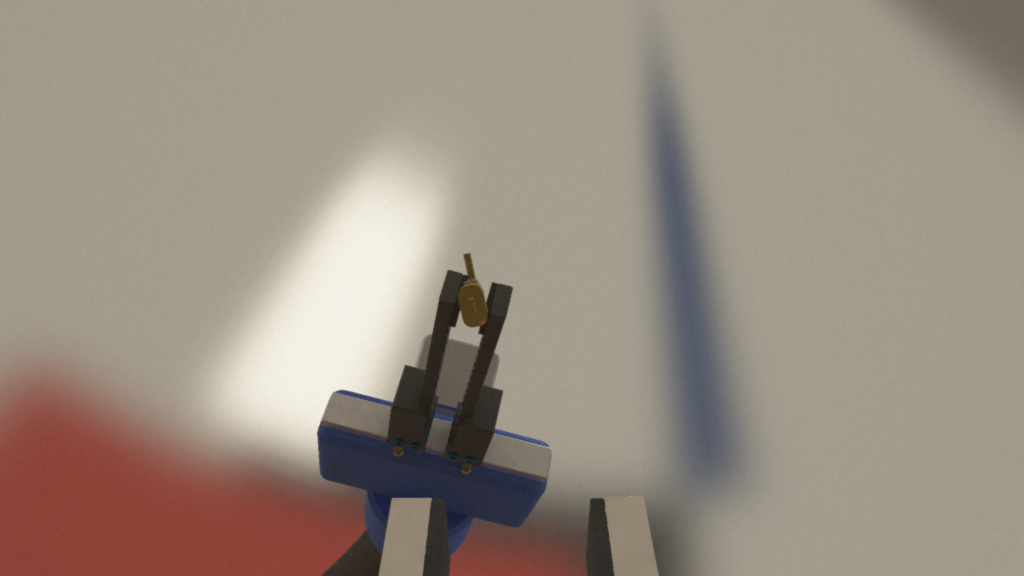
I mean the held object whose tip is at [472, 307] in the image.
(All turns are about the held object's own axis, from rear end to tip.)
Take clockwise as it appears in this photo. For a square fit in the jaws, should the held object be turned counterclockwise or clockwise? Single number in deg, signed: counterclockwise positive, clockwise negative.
-27
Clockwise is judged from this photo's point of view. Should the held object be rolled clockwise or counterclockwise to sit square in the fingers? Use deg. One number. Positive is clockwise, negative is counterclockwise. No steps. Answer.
+27
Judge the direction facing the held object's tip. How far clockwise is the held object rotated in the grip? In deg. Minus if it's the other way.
-27
